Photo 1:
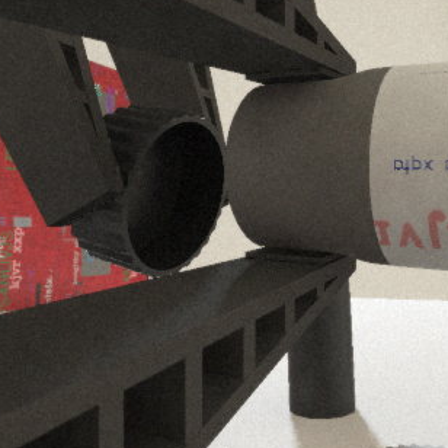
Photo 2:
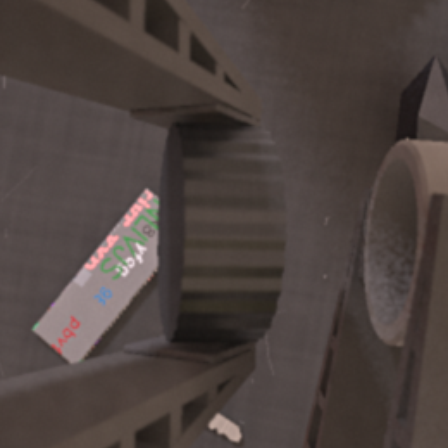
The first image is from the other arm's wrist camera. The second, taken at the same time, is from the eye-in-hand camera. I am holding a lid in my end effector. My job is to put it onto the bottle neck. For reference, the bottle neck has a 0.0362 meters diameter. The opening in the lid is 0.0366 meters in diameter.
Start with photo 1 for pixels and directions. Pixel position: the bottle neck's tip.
(268, 165)

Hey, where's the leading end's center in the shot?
(181, 196)

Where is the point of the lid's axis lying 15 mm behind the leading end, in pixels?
(133, 184)

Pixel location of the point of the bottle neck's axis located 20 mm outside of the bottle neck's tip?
(196, 165)

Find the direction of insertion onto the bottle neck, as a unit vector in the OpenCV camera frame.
[0.90, 0.00, -0.44]

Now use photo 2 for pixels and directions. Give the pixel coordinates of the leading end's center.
(254, 234)

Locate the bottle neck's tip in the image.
(389, 241)

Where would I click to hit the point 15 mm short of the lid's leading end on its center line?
(176, 232)

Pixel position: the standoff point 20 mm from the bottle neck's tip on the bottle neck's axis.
(277, 233)

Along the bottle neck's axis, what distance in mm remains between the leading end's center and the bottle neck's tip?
23.6 mm

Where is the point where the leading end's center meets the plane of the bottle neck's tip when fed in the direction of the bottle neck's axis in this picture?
(377, 243)

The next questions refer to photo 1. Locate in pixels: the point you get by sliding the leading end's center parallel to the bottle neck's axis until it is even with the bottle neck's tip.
(265, 199)

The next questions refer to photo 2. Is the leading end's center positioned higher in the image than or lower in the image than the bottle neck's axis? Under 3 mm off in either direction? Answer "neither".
neither

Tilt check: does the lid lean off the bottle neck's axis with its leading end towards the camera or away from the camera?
Away

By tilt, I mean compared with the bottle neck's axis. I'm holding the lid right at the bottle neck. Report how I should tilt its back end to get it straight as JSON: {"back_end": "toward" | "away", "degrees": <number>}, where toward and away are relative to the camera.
{"back_end": "away", "degrees": 10}

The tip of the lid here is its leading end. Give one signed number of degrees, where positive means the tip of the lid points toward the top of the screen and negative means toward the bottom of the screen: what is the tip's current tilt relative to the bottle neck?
3

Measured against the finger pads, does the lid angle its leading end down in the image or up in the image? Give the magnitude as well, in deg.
0°

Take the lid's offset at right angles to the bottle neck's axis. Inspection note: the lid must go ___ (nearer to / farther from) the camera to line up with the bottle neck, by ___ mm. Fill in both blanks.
Nearer to, 7.6 mm

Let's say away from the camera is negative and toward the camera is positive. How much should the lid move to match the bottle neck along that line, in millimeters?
+7.6 mm
